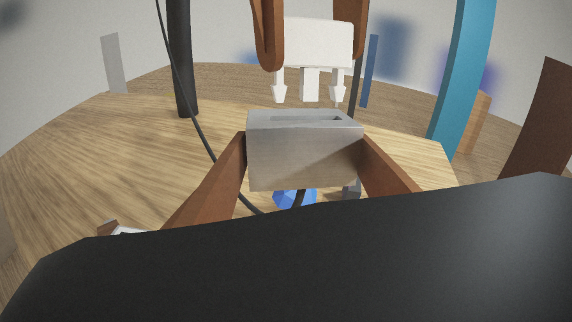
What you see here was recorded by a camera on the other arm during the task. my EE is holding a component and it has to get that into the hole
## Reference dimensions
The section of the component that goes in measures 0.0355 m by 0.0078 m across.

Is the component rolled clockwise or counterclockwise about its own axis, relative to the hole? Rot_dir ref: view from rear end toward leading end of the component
Counterclockwise
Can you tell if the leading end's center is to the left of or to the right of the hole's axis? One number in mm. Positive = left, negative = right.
-0.7
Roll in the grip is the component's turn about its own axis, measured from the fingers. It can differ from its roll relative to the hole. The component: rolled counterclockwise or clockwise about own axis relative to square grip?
Clockwise
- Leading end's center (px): (308, 100)
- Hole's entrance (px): (306, 117)
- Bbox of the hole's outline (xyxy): [269, 115, 343, 120]
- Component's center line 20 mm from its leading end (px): (309, 58)
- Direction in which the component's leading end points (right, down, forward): [-0.01, 0.90, 0.44]
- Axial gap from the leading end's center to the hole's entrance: 9.2 mm
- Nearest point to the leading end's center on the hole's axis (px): (307, 99)
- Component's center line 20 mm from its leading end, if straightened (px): (309, 58)
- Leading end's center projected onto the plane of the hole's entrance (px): (307, 119)
